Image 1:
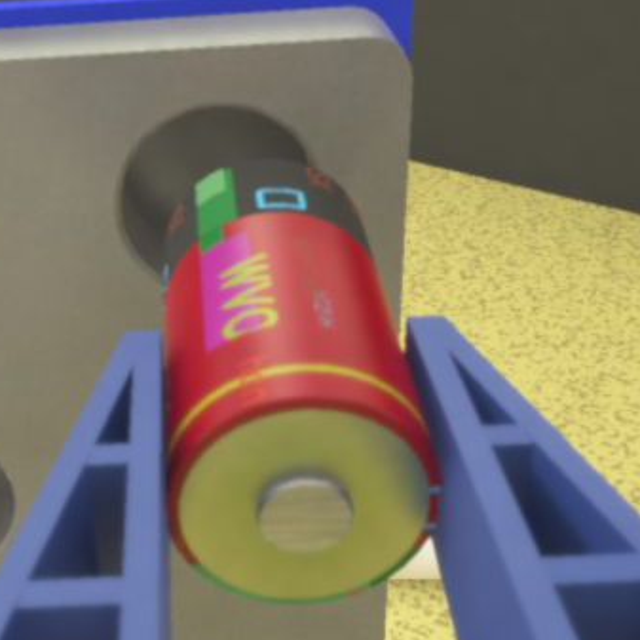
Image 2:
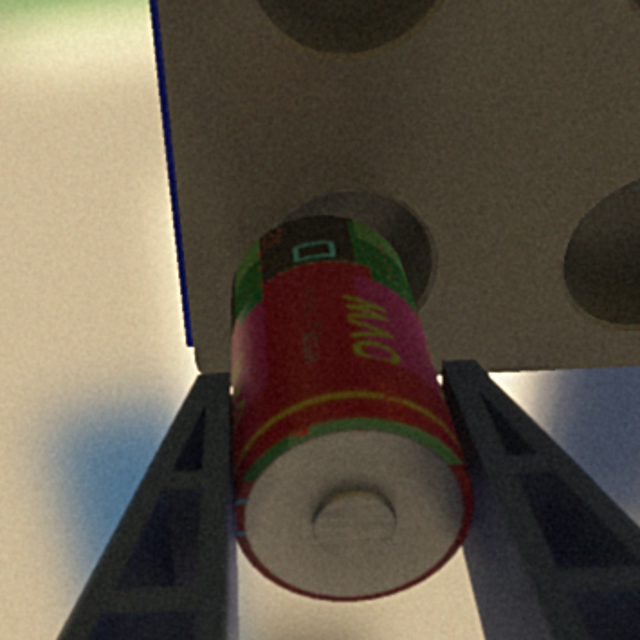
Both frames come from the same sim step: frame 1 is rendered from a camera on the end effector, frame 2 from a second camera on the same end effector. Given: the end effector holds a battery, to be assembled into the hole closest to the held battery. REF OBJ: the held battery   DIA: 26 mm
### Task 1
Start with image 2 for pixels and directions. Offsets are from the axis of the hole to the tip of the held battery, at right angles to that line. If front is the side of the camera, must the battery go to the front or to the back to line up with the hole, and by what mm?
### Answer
To the back, 3.0 mm.
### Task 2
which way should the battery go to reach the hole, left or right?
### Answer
right
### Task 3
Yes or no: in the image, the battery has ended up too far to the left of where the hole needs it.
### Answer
Yes
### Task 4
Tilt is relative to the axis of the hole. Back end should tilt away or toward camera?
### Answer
away
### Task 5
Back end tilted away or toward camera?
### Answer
toward
